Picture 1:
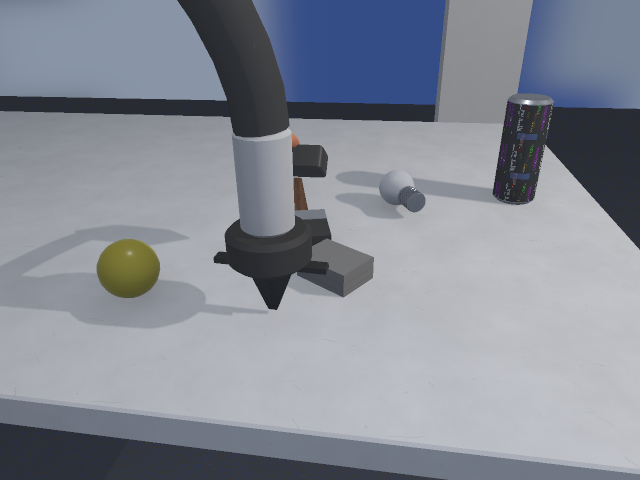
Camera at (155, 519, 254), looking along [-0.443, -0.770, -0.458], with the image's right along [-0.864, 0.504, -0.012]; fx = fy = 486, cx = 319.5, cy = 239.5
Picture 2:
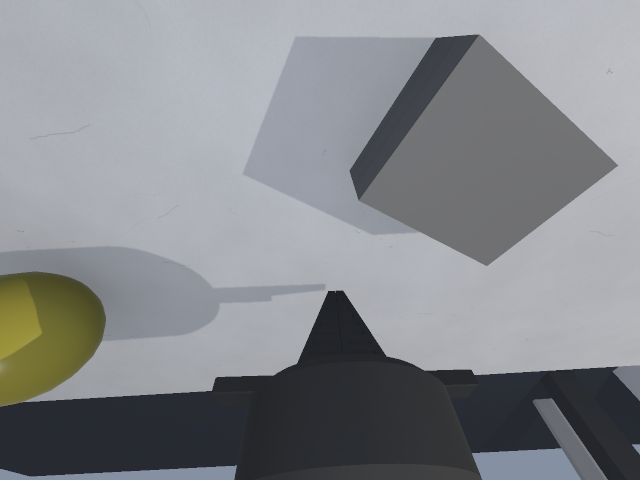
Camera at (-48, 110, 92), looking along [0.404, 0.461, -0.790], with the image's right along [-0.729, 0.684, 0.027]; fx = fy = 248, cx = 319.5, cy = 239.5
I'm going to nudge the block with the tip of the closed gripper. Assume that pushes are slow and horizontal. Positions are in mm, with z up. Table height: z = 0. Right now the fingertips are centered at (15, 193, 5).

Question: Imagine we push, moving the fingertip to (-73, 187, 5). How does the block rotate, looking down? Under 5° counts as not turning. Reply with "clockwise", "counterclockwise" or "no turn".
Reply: counterclockwise

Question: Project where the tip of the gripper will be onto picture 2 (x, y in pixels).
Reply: (502, 178)

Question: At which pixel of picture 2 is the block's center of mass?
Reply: (465, 168)
